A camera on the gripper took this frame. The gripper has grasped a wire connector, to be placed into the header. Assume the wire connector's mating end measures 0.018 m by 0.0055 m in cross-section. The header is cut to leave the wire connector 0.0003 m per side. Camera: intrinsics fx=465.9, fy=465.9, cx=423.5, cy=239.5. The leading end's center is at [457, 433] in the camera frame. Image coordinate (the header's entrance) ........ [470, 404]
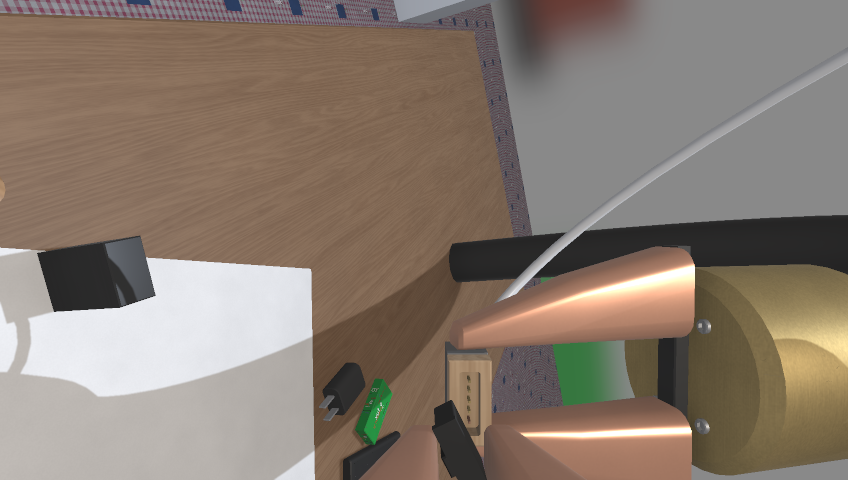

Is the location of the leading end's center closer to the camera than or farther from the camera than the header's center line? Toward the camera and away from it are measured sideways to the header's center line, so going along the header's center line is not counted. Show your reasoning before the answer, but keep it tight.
Leading end at [457, 433], header at [470, 404]
Gap along the axis ≈ 10.3 mm
Pushed straight in, it lands at [455, 417]
Its miss has a component of 10.3 px farther from the camera
Scale that way ≈ 3.45 px/mm
Offset = 10.3 / 3.45 = 3.0 mm
Final answer: Farther
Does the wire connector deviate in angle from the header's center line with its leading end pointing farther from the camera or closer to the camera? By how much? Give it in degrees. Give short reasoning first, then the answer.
Leading end at [457, 433]
10 mm back along its center line: [460, 451]
If it were straight, that would be at [460, 452]
The difference has a component of 0.1 px closer to the camera
At about 4.05 px/mm, that's 0.1 / 4.05 = 0.0 mm
Its tail end leans asin(0.0 / 10) = 0° that way
Final answer: 0°
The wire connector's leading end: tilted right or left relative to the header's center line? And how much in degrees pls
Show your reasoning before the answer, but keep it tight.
Leading end at [457, 433]
10 mm back along its center line: [460, 451]
If it were straight, that would be at [460, 452]
The difference has a component of 0.3 px right
At about 4.11 px/mm, that's 0.3 / 4.11 = 0.1 mm
Its tail end leans asin(0.1 / 10) = 1° that way, so its leading end points left
Final answer: 1° left
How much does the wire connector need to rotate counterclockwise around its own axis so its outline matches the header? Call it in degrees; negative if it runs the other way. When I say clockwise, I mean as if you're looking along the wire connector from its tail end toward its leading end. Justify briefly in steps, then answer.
Across its leading end, its midline runs from [448, 438] to [466, 428]
Matched to the header, that would run from [447, 433] to [468, 433]
So it's rolled about 26° counterclockwise
Final answer: -26
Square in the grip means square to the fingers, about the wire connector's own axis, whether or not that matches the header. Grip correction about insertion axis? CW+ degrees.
+26°
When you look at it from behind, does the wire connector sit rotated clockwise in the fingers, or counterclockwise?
counterclockwise
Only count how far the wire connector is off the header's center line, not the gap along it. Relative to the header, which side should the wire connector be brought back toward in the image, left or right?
Right
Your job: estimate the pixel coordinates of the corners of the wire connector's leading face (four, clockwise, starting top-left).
[433, 408], [451, 398], [482, 458], [463, 468]
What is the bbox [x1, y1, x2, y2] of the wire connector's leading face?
[433, 398, 482, 468]
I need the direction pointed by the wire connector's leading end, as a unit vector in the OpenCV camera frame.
[0.00, -0.03, 1.00]
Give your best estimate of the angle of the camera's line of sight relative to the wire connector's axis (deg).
25
